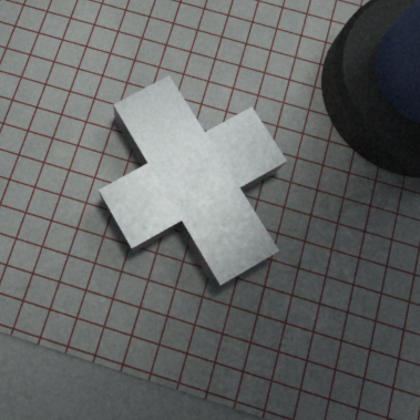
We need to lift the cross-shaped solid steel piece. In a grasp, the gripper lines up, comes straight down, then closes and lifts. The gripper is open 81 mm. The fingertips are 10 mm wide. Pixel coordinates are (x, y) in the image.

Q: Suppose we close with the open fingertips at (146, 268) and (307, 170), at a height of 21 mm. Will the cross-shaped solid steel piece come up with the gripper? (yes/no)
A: no
